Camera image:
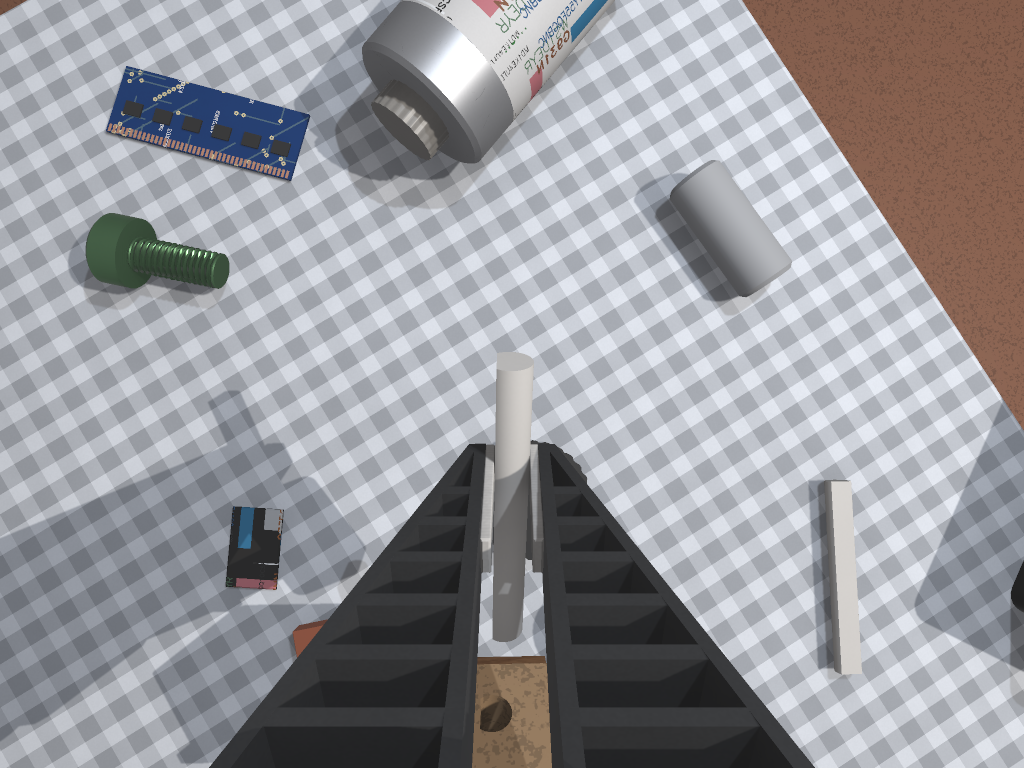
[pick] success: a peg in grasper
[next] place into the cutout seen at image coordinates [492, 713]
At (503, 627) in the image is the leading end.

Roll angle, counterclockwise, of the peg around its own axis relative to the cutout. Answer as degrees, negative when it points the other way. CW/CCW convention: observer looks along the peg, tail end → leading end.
-1
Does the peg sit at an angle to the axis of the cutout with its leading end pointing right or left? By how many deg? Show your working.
Leading end at (503, 627)
50 mm back along its center line: (507, 481)
If it were straight, that would be at (502, 484)
The difference has a component of 5.1 px right
At about 3.98 px/mm, that's 5.1 / 3.98 = 1.3 mm
Its tail end leans asin(1.3 / 50) = 1° that way, so its leading end points left
Answer: Left, 1°
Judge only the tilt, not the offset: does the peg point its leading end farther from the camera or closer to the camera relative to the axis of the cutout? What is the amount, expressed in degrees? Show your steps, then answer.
If it were straight, the peg would be seen about 42° from end-on
It's seen about 43° from end-on
Its tail end leans 43 - 42 = 1° farther from the camera, so its leading end points closer to the camera
Answer: Closer, 1°
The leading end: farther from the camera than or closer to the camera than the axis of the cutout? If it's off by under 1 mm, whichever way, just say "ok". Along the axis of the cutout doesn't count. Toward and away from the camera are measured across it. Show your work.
Leading end at (503, 627), cutout at (492, 713)
Gap along the axis ≈ 20.1 mm
Pushed straight in, it lands at (503, 674)
Its miss has a component of 38.2 px farther from the camera
Scale that way ≈ 3.05 px/mm
Offset = 38.2 / 3.05 = 12.5 mm
Answer: Farther
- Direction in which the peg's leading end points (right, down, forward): [-0.02, 0.90, 0.44]
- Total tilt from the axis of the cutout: 2°
